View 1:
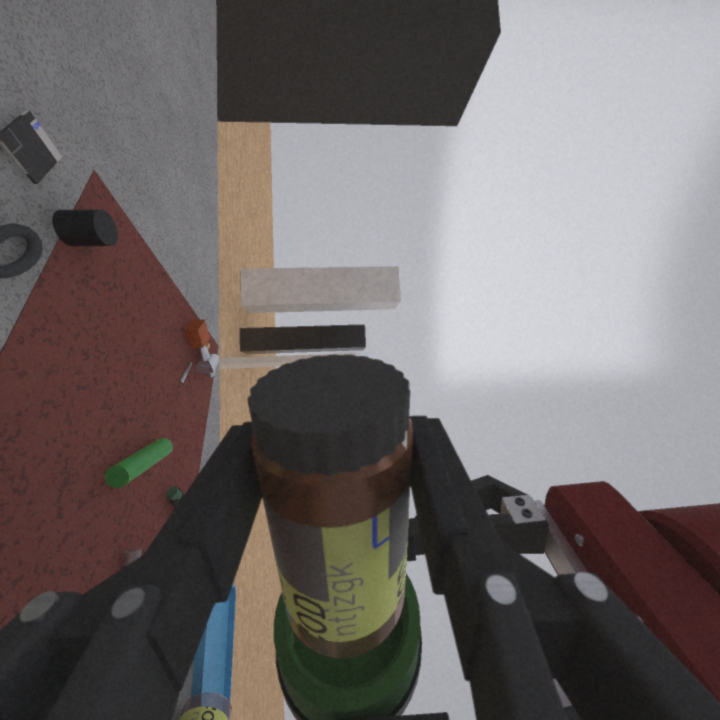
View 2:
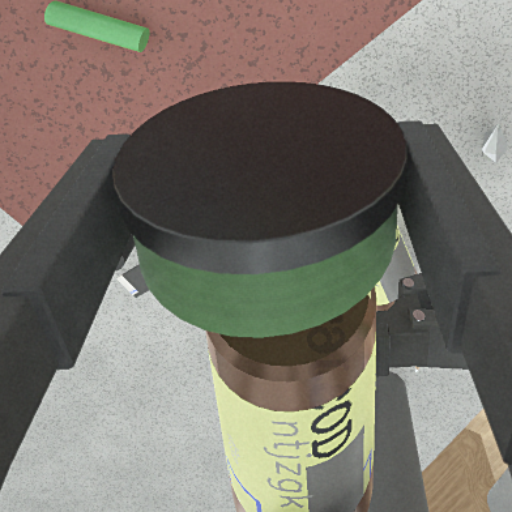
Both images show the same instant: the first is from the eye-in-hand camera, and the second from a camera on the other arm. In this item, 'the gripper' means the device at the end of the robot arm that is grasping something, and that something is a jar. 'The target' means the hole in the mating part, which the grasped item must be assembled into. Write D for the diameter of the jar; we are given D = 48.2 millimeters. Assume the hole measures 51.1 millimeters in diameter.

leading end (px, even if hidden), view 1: (345, 585)
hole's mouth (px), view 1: (347, 608)
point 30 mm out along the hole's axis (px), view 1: (343, 565)
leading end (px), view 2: (289, 284)
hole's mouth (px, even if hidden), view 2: (269, 216)
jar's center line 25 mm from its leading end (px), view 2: (293, 347)
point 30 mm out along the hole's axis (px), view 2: (276, 301)
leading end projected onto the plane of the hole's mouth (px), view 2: (284, 216)
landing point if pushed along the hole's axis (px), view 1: (348, 619)
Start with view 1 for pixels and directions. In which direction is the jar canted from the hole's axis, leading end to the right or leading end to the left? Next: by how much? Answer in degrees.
0°
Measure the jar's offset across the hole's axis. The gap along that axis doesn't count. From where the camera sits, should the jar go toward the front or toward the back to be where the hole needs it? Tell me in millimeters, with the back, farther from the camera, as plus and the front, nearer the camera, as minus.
+4.1 mm
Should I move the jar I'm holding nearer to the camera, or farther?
I should move it farther.
